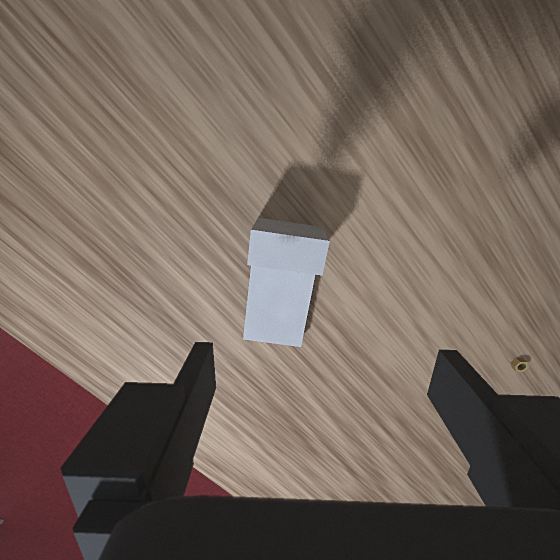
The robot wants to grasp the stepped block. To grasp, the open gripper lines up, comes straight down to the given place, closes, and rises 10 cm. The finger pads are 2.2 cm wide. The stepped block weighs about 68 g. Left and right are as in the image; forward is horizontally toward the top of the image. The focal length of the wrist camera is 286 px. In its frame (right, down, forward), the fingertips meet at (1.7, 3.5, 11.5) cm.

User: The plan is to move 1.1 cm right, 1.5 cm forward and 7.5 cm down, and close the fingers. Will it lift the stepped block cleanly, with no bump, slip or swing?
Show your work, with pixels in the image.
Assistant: Open fingertips: (258, 268) and (397, 271)
Their height above the table: 2.4 cm
Way in: a finger hits the stepped block at (254, 260).
Answer: No
